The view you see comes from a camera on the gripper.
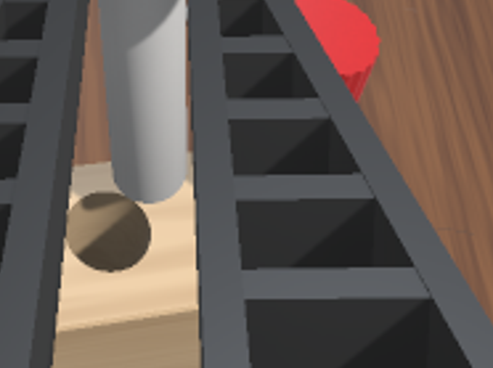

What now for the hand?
Tilt the gripped tube's top 9° to the right and 5° further from the camera, pivoting on its tip. Shift the gripped tube 4 mm to the left and 5 mm nearer to the camera. Then slide it straight in.
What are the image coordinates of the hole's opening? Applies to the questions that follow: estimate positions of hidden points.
(108, 230)
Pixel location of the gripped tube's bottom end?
(149, 172)
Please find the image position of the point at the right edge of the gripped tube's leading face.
(182, 179)
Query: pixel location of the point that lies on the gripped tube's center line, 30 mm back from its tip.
(144, 52)
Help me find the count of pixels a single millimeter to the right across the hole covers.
6.7
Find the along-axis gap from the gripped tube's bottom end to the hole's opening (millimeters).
9 mm
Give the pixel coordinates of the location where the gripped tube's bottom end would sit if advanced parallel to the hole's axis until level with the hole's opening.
(140, 206)
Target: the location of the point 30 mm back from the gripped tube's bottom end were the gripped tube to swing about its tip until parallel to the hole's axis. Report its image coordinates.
(184, 45)
